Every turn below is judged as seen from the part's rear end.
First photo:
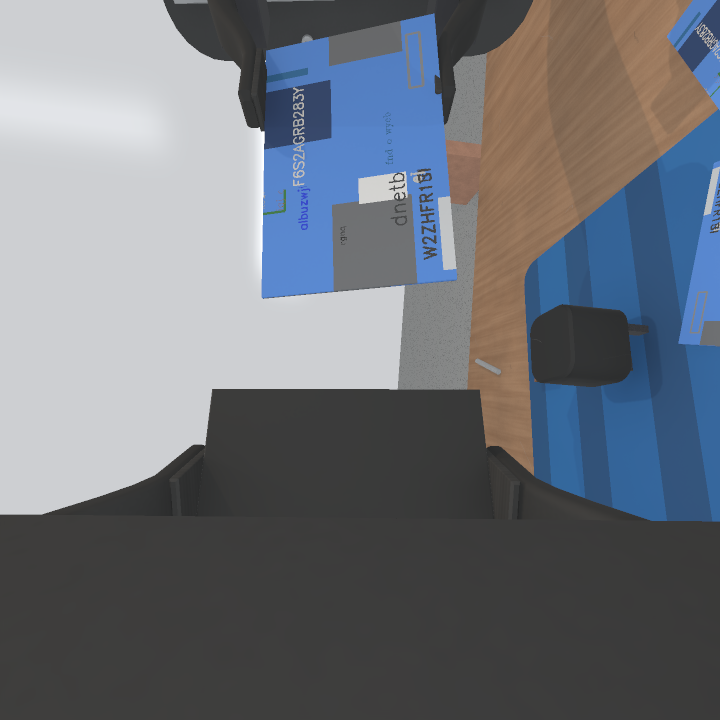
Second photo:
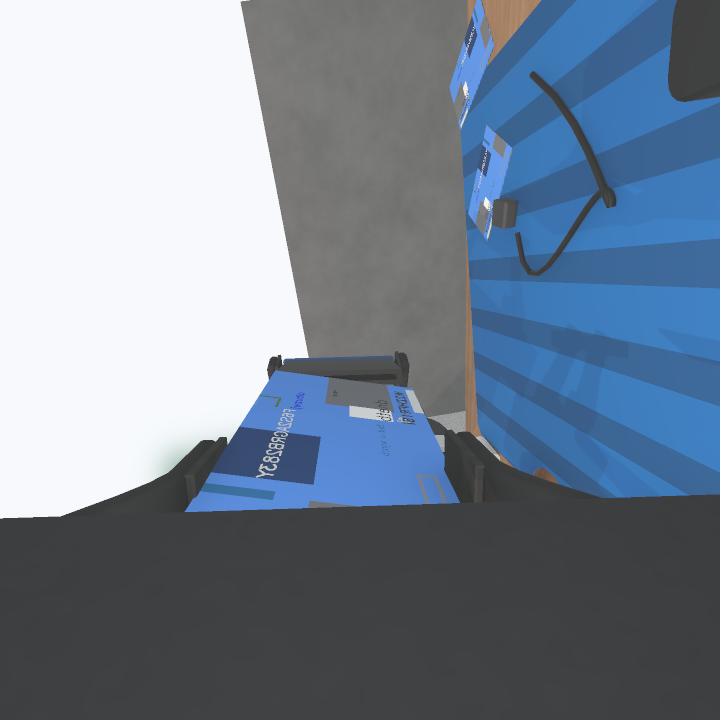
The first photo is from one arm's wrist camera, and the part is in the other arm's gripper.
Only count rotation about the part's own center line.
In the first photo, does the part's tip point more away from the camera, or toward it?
Toward
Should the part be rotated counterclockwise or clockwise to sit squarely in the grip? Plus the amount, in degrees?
Counterclockwise, 9 deg
